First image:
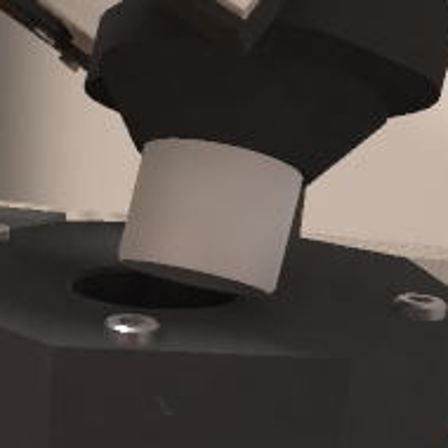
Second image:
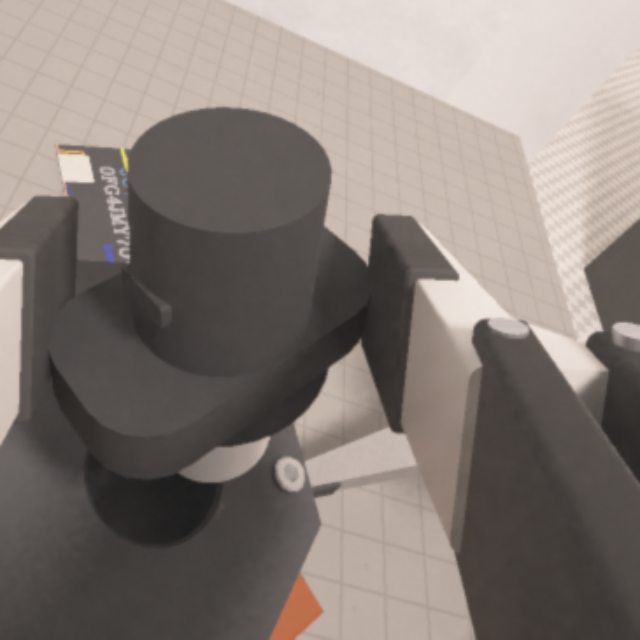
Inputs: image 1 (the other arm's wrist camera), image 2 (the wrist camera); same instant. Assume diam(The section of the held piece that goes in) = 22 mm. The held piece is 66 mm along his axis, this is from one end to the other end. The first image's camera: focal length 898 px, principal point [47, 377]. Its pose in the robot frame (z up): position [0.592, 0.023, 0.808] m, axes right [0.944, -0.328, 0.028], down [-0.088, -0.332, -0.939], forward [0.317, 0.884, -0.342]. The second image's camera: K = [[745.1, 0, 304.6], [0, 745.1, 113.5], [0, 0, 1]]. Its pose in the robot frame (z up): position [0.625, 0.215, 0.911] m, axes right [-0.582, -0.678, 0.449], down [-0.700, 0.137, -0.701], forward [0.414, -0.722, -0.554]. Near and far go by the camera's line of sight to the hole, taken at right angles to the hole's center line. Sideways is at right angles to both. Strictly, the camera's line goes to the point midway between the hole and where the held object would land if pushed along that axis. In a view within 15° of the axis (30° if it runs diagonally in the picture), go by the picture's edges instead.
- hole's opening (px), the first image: [154, 285]
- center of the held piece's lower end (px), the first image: [193, 278]
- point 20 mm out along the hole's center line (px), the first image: [163, 149]
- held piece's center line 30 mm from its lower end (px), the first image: [246, 64]
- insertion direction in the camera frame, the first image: [-0.03, 0.94, 0.34]
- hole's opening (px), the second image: [156, 469]
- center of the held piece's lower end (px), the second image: [213, 430]
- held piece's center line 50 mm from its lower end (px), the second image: [225, 241]
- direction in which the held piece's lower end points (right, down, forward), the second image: [-0.11, 0.83, 0.55]
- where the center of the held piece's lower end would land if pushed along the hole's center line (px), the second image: [205, 439]
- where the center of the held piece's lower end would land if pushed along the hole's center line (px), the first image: [191, 305]
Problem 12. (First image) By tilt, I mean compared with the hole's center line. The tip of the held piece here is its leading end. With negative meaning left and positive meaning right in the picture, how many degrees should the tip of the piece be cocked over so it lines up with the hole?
9.3°
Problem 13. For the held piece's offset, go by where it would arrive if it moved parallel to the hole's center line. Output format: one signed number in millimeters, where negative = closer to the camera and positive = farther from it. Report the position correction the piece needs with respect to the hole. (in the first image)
10.6
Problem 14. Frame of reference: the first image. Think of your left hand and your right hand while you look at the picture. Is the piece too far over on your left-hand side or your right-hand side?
It's too far over on the right-hand side.
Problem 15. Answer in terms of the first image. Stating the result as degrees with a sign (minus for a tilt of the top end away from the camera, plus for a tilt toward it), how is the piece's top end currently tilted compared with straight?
-19.0°
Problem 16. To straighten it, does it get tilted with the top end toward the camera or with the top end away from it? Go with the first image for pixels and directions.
Top toward
